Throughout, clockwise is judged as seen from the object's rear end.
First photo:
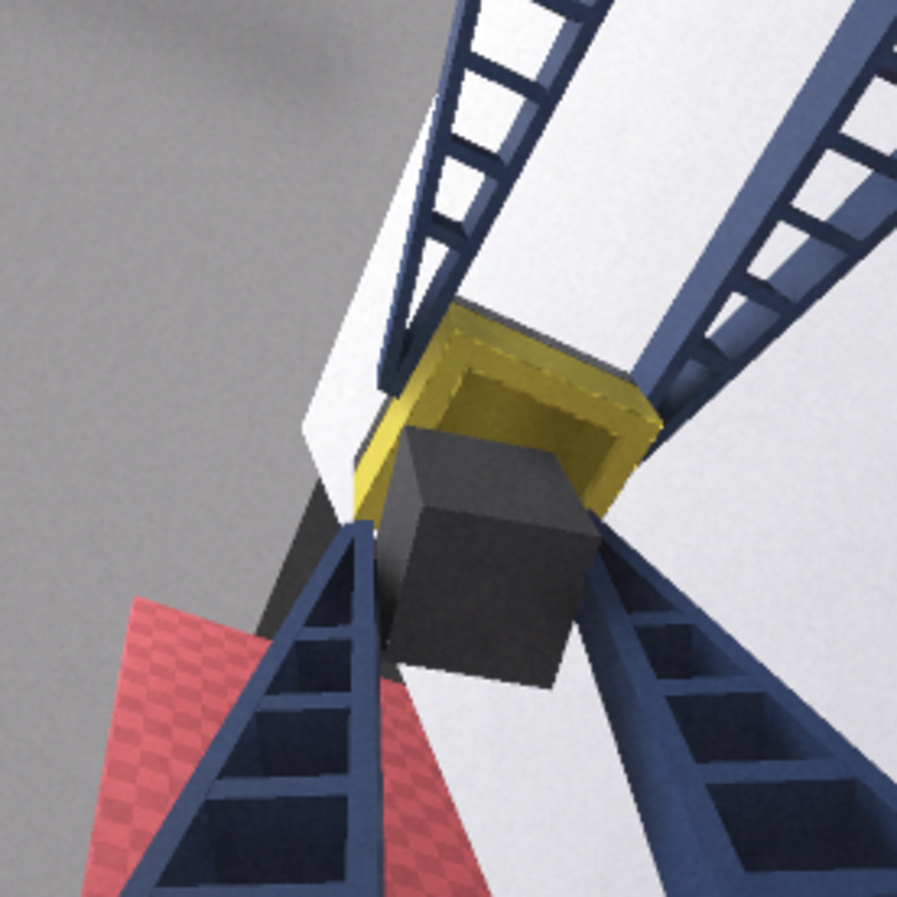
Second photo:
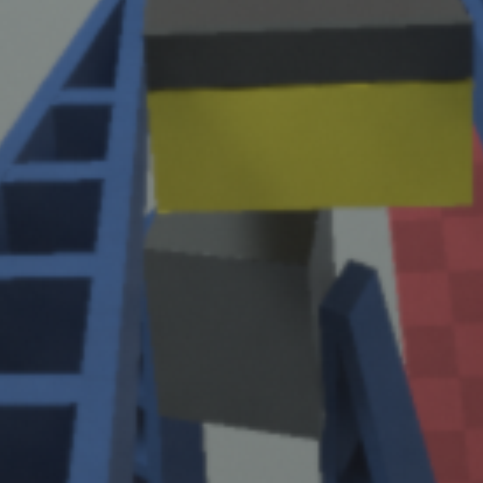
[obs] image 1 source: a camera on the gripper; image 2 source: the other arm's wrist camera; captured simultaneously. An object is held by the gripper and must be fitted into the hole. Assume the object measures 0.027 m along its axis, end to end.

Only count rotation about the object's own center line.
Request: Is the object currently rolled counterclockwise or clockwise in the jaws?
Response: Clockwise
